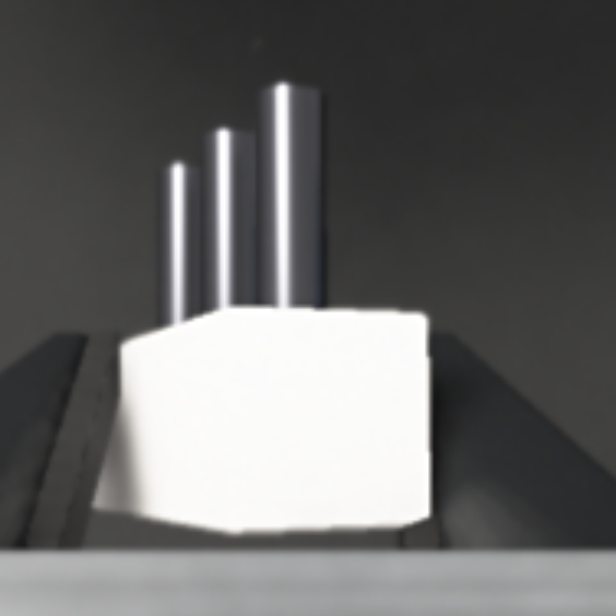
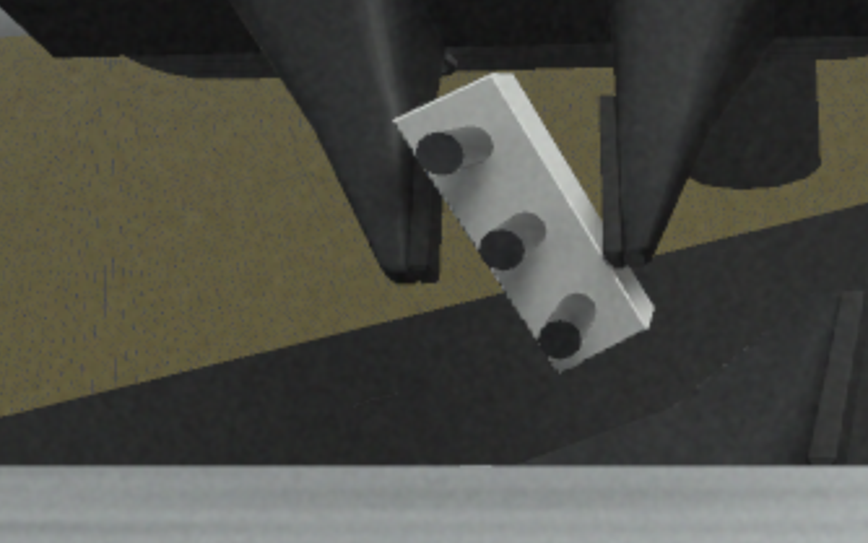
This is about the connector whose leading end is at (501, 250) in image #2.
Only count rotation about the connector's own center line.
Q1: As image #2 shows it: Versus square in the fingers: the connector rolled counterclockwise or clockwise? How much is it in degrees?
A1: counterclockwise, 23°
